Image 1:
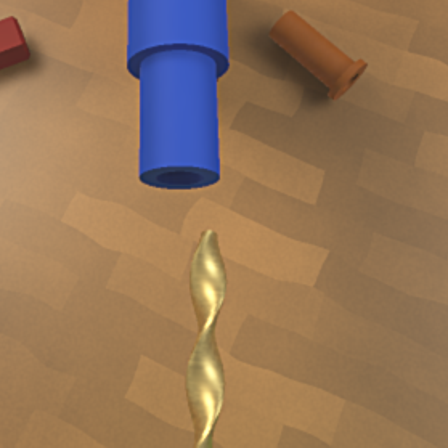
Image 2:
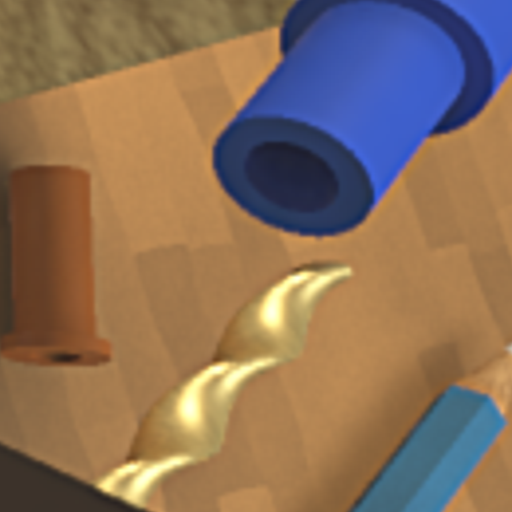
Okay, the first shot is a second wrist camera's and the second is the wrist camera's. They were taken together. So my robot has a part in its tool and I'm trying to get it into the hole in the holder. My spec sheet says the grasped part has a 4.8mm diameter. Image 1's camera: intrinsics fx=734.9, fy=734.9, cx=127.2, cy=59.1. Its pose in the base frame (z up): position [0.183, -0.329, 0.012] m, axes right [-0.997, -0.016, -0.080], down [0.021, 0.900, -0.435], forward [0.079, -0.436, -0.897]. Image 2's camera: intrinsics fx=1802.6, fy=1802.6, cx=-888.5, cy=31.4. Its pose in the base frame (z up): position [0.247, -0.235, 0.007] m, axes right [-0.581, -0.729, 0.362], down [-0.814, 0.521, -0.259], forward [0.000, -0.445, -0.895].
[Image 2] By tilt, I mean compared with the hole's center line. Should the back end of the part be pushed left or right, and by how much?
Right, 3°

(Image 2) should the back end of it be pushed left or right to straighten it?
right

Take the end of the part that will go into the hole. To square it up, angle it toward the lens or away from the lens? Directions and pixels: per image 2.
Toward the lens

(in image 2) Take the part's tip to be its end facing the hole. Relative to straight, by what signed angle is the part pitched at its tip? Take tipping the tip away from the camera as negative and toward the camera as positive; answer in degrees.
-2°

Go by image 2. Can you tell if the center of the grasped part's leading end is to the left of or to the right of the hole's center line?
Right

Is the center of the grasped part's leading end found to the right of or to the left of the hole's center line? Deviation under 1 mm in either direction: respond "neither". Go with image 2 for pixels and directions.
Right

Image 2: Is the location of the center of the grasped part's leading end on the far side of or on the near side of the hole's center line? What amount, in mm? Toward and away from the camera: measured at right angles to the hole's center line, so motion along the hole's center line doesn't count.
1.2 mm to the near side

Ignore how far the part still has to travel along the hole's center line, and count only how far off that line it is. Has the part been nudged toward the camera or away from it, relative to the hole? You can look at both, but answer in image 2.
Toward it
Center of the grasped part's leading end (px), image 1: (209, 234)
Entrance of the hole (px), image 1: (179, 178)
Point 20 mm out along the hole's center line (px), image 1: (181, 329)
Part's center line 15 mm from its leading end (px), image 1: (205, 358)
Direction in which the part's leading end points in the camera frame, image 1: [0.07, -0.90, 0.43]
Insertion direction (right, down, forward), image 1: [0.02, -0.90, 0.44]
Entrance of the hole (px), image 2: (290, 177)
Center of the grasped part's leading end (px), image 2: (320, 274)
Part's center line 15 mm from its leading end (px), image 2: (220, 388)
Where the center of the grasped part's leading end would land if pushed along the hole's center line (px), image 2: (370, 207)
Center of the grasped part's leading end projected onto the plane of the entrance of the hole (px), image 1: (207, 169)
